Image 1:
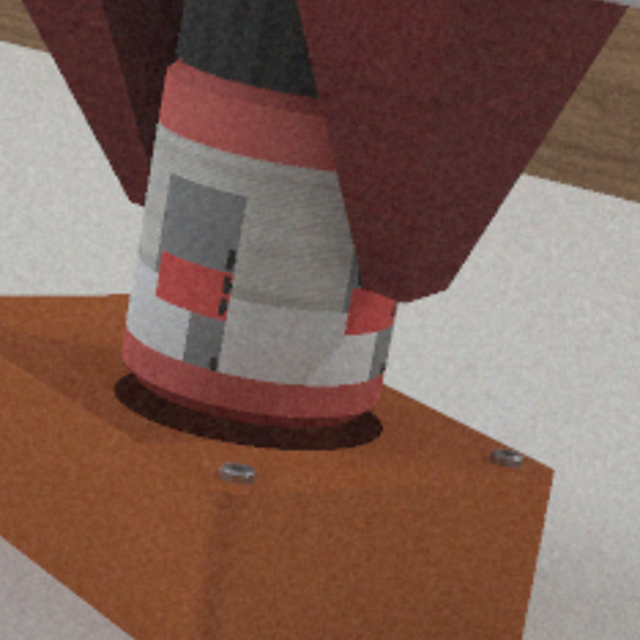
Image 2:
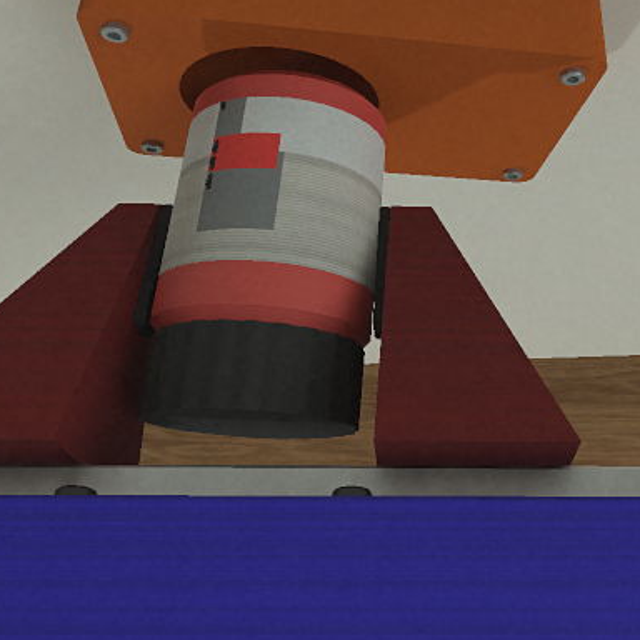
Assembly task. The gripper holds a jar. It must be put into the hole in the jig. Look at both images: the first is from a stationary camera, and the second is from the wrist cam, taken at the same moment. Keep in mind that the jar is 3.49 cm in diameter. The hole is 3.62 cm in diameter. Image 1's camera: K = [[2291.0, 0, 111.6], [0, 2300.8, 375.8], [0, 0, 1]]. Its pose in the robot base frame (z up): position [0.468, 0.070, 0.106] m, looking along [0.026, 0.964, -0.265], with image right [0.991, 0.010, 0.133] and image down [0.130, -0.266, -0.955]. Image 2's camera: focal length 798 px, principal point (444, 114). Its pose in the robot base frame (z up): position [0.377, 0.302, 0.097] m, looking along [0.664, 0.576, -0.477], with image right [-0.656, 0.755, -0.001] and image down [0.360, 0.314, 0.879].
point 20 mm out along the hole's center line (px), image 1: (270, 260)
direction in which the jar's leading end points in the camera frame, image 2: [0.03, -0.88, 0.48]
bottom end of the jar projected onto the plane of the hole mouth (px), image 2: (294, 105)
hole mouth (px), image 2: (281, 100)
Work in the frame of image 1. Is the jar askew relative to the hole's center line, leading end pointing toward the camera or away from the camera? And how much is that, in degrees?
away, 1.3°
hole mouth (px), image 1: (247, 406)
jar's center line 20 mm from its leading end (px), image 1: (273, 243)
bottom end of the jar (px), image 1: (248, 387)
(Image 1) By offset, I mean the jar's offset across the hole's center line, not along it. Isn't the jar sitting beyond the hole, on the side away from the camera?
Yes
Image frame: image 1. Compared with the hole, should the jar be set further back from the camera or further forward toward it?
Further forward
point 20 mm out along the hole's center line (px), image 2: (269, 201)
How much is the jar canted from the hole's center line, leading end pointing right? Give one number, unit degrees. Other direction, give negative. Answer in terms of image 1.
-1.2
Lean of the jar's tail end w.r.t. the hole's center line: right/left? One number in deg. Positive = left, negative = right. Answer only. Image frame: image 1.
-1.2
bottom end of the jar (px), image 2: (293, 113)
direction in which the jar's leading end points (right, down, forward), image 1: [-0.15, 0.95, 0.29]
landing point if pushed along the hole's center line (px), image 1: (245, 400)
